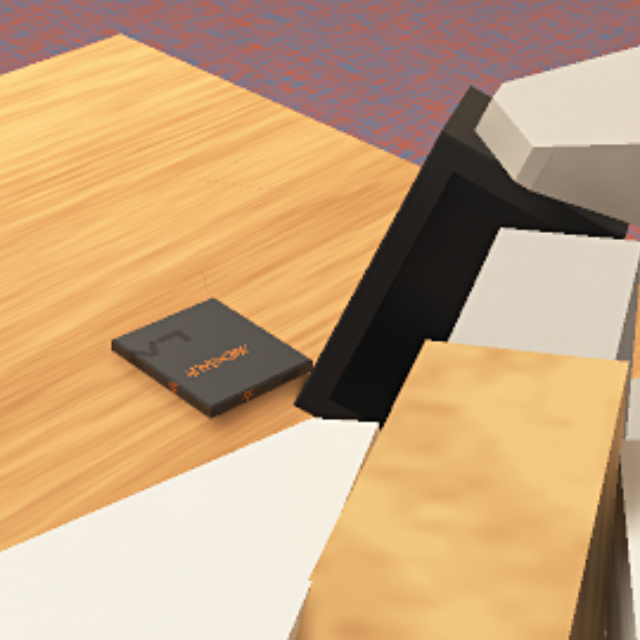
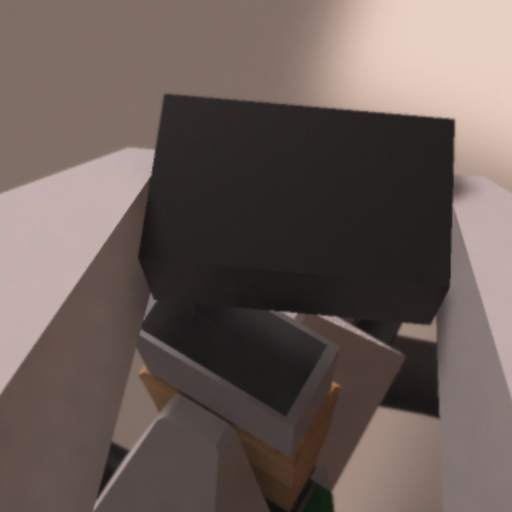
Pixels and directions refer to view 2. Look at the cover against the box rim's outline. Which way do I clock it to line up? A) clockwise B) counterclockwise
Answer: A

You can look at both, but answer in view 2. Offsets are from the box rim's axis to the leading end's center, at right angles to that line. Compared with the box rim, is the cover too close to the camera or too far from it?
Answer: Too far

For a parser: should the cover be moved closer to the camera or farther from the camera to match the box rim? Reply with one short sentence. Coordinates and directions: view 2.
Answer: It should be moved closer to the camera.

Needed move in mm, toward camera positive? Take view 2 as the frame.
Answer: 7.6 mm

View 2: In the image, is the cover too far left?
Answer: No

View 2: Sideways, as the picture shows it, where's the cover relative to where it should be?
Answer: Too far right

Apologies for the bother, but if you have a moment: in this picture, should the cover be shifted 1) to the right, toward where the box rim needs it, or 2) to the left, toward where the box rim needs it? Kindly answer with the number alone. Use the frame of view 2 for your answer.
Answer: 2
